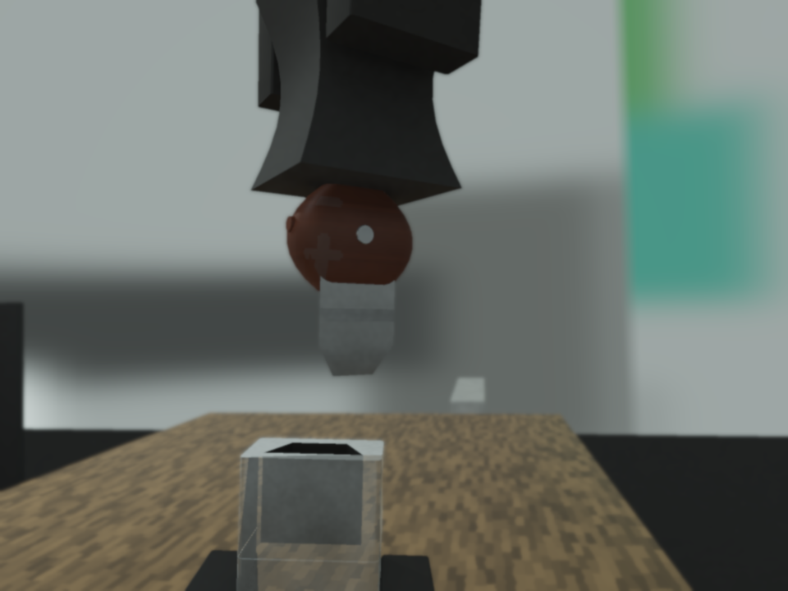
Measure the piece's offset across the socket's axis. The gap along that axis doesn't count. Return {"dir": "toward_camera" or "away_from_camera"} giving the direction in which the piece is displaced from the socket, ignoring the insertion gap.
{"dir": "away_from_camera"}
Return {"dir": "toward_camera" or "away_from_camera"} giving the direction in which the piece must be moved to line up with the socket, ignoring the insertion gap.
{"dir": "toward_camera"}
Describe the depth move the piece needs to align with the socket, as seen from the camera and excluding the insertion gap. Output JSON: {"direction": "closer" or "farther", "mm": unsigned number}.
{"direction": "closer", "mm": 1.9}
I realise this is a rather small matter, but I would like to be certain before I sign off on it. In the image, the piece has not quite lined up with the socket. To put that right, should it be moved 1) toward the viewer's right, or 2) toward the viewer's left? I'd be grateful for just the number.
2
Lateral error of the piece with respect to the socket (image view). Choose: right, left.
Right
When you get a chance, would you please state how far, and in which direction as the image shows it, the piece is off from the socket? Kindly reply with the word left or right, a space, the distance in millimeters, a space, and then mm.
right 4.3 mm
